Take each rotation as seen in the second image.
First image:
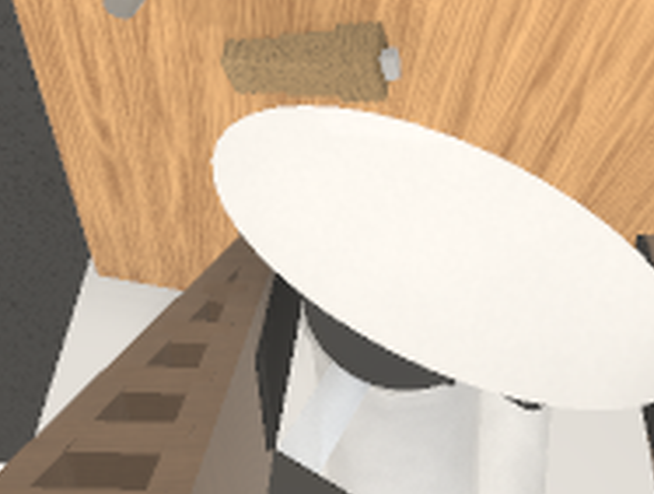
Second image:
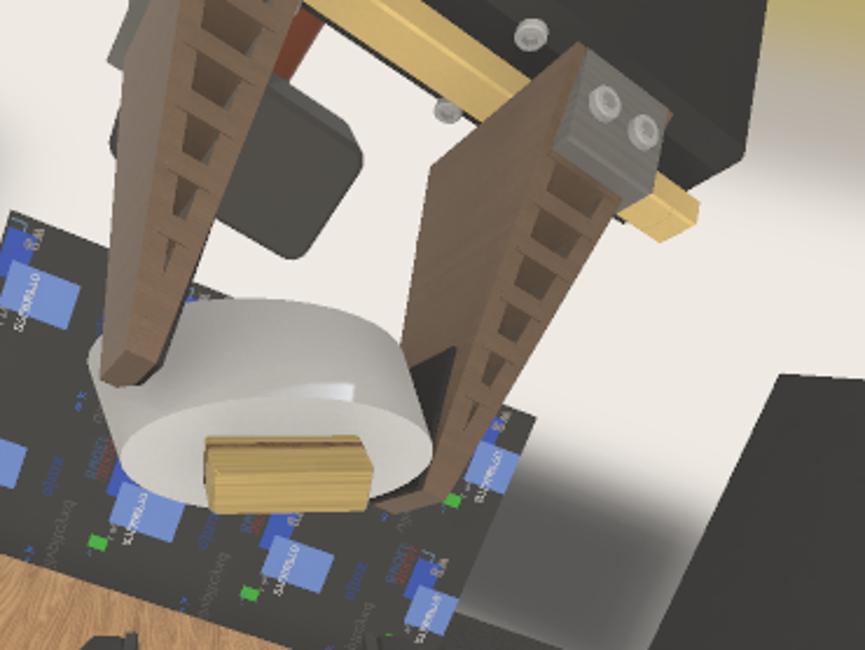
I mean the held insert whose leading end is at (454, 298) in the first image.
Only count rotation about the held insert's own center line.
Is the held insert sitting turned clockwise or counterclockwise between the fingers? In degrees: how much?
counterclockwise, 26°

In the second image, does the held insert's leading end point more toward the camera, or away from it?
toward

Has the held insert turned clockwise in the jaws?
no

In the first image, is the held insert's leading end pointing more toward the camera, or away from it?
away
